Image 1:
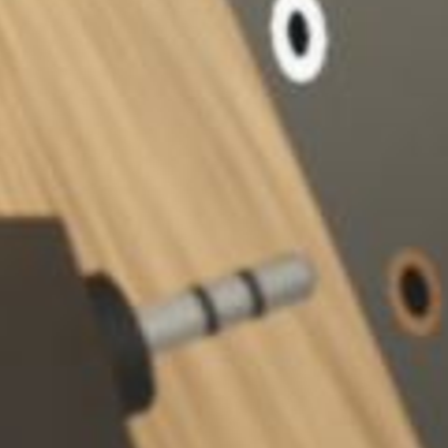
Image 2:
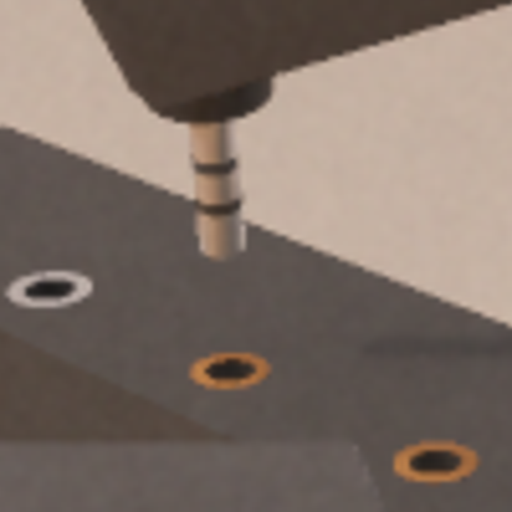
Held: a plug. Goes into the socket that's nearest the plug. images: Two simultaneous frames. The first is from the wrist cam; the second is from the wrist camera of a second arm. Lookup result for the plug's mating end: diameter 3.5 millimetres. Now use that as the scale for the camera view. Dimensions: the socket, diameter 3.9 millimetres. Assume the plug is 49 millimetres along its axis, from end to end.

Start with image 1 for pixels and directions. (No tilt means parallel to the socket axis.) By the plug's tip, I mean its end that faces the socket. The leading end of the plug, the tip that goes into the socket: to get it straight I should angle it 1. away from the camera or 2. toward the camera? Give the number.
1

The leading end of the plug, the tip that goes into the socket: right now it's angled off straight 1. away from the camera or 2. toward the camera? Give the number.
2

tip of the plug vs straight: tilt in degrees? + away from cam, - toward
-4°

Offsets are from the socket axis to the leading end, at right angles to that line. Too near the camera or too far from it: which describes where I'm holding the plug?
Too near the camera.

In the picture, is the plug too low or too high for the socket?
It's too high in the picture.

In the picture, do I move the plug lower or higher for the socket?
Move it lower in the picture.

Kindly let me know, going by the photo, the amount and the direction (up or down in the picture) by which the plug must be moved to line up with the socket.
Down, 2.6 mm

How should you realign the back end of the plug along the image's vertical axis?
Tilt it up

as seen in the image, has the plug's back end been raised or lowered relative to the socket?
it's been lowered.

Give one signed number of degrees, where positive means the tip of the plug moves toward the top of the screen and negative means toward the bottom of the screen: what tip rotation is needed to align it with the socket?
-9
